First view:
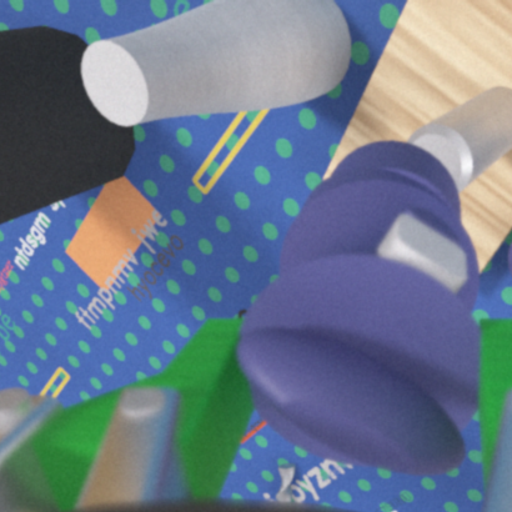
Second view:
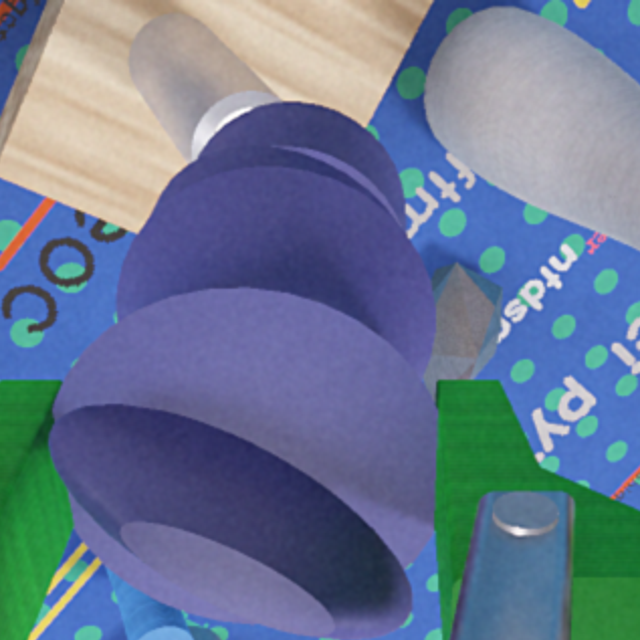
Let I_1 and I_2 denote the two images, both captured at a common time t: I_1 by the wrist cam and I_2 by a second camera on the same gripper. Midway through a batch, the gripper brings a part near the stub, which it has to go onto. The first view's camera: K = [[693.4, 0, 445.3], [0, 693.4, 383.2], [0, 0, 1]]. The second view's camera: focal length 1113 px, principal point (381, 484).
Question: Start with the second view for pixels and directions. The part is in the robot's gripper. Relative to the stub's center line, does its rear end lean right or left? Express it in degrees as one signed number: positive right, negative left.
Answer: -20.6

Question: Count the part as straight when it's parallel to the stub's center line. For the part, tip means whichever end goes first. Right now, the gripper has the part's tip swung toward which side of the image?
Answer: Right

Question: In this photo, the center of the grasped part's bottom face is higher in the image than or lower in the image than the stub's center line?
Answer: Higher

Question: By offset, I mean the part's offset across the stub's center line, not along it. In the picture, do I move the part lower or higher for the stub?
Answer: Move it lower in the picture.
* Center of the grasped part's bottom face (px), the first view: (392, 209)
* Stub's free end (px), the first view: (434, 164)
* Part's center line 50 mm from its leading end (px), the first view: (372, 319)
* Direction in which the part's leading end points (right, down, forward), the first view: [0.00, -0.56, 0.83]
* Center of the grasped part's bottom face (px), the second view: (296, 212)
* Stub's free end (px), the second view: (253, 155)
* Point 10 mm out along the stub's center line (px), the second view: (270, 175)
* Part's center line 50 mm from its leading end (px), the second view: (264, 390)
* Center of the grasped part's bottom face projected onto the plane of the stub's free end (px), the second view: (240, 144)
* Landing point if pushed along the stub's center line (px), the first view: (441, 173)
